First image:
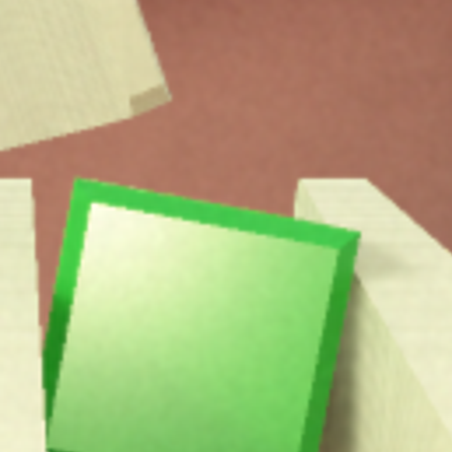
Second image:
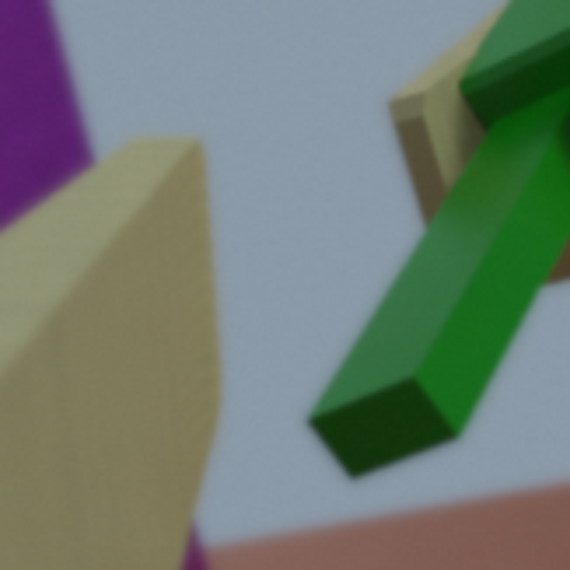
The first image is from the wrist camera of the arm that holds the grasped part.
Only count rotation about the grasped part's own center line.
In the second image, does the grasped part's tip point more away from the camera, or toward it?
Toward
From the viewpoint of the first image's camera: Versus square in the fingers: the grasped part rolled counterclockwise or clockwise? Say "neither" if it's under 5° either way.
Clockwise
